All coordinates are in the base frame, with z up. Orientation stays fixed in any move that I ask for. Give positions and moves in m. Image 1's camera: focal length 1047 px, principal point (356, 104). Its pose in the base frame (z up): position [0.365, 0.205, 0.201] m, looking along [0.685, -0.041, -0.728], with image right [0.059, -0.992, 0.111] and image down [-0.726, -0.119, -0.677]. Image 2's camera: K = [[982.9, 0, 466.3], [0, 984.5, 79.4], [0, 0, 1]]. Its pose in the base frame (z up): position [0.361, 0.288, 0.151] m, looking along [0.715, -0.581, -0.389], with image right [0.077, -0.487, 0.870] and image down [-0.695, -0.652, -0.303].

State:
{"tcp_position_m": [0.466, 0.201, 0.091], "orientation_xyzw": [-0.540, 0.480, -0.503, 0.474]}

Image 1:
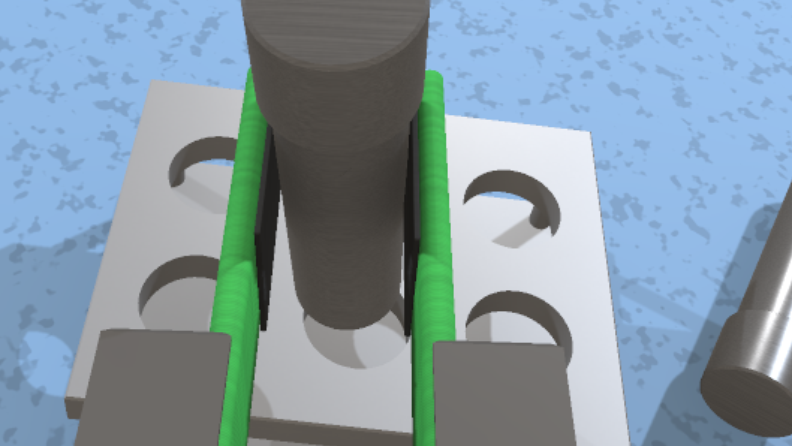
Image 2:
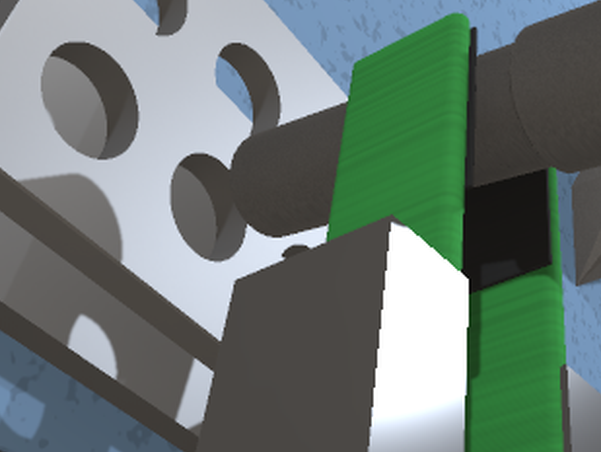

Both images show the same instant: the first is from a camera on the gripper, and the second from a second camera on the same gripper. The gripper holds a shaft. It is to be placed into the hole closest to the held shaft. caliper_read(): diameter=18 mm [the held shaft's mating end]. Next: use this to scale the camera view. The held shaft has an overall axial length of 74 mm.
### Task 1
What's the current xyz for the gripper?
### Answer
[0.466, 0.201, 0.091]

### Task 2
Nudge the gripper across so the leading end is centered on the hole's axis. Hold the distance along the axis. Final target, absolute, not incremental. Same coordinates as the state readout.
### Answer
[0.470, 0.197, 0.091]
